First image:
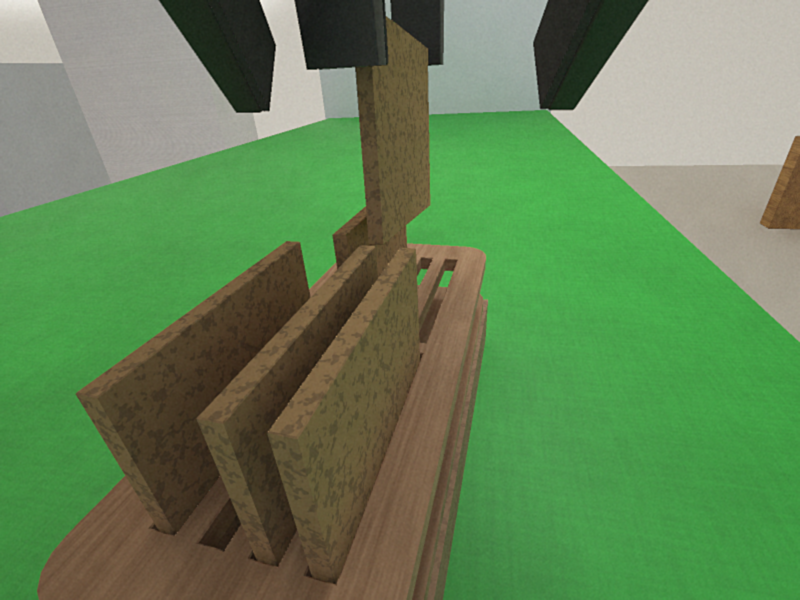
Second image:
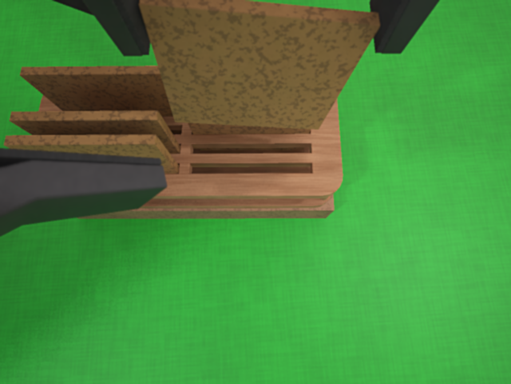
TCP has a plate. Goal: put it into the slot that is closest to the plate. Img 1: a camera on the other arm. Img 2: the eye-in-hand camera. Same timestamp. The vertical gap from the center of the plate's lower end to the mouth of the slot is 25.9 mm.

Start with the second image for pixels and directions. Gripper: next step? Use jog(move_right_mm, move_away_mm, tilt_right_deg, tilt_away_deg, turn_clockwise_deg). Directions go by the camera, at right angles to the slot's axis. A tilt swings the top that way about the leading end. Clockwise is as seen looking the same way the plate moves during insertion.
jog(0.0, -0.1, -7, -1, 0)
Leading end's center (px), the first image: (405, 221)
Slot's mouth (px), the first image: (409, 290)
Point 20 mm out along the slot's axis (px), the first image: (406, 238)
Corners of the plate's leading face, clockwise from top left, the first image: (368, 244), (420, 205), (430, 205), (383, 244)
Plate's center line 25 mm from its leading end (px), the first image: (402, 139)
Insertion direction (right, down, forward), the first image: [0.05, 0.87, 0.50]
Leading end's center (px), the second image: (248, 121)
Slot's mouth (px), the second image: (250, 148)
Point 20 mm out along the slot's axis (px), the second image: (249, 128)
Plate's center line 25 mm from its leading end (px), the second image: (254, 82)
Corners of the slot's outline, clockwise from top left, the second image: (190, 143), (311, 142), (311, 152), (190, 153)
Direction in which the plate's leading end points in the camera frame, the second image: [-0.10, 0.28, 0.96]
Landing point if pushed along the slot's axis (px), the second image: (250, 148)
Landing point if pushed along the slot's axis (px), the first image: (408, 290)
